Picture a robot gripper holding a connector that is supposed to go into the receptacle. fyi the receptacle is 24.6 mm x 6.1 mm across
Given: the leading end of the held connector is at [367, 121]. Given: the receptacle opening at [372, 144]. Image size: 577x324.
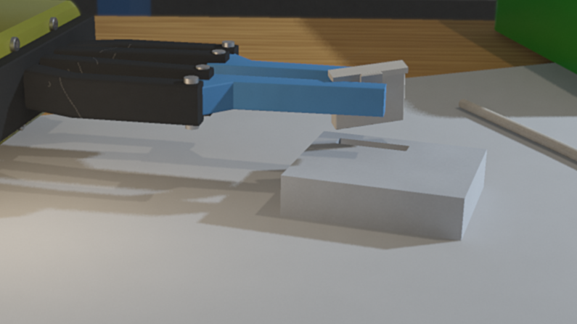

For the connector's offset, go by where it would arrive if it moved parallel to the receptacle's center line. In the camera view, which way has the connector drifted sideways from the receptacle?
To the left

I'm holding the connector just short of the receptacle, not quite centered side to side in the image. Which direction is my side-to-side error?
Leftward.

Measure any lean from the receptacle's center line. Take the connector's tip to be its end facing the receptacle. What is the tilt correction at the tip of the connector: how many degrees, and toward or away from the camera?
11° toward the camera

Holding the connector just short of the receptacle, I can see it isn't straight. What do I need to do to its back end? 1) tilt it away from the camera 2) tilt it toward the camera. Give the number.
1

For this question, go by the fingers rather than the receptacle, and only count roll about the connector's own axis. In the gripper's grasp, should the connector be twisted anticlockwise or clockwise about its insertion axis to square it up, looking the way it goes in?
Clockwise

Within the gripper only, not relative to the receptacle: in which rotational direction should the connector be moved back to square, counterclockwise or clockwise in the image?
Clockwise

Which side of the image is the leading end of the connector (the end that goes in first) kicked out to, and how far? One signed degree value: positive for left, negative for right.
-2°

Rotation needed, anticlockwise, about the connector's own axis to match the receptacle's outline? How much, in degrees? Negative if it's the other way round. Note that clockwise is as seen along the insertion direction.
-31

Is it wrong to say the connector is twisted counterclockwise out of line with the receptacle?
No

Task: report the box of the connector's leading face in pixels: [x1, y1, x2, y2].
[331, 113, 404, 130]

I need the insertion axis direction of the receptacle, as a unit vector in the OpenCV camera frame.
[-0.02, 0.94, 0.35]

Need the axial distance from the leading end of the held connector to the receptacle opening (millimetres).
7.8 mm

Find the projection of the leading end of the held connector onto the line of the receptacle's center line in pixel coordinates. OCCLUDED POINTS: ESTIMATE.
[373, 122]

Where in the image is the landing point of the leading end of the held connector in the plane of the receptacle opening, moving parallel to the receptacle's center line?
[366, 143]
